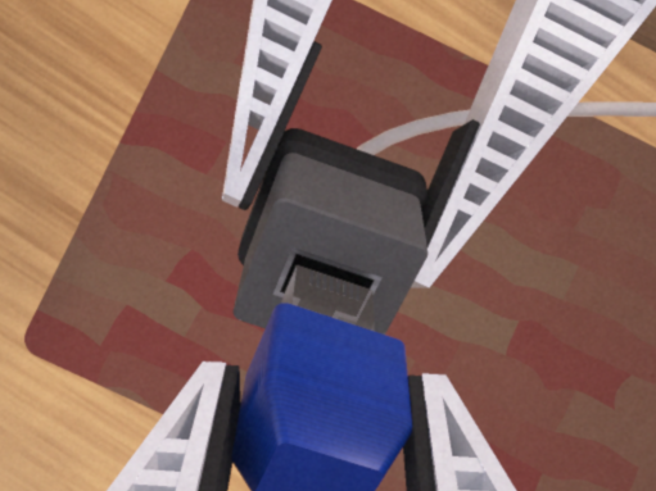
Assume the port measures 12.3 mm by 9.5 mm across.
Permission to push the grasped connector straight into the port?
Yes. It's lined up and straight, so guide it straight in.
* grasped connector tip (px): (326, 294)
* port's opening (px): (326, 285)
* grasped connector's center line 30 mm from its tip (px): (319, 446)
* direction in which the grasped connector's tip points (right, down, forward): [0.08, -0.55, 0.83]
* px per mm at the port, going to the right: 6.8
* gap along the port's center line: 3 mm
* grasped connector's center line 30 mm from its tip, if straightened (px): (318, 445)
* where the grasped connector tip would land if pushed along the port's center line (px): (327, 284)
